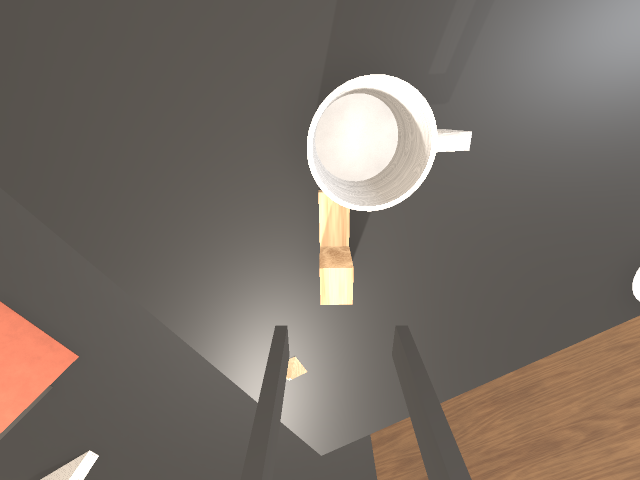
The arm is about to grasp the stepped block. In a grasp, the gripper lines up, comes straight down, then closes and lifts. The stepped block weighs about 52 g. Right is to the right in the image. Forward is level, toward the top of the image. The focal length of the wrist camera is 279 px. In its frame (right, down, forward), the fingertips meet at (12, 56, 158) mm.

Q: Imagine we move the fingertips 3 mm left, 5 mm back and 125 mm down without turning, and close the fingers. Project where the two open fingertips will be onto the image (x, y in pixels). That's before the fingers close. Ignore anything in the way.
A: (299, 251) and (359, 251)

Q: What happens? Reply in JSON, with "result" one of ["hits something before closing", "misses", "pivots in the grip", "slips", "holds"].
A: {"result": "holds"}
